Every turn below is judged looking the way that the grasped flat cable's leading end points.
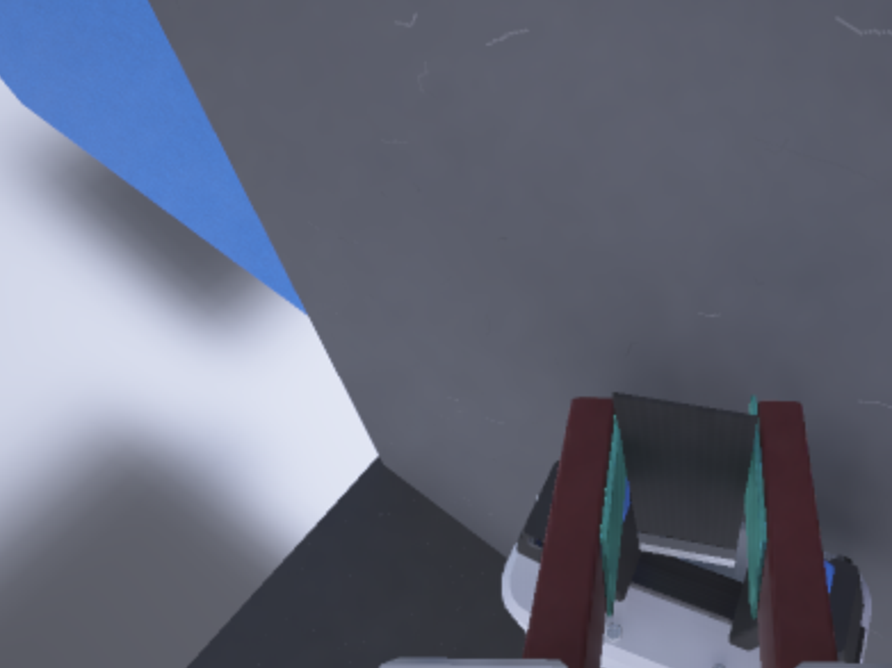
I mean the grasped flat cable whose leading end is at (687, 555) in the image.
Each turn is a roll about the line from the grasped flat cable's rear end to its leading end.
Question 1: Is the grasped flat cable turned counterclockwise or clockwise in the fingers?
Clockwise

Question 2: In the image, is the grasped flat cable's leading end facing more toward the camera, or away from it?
Away
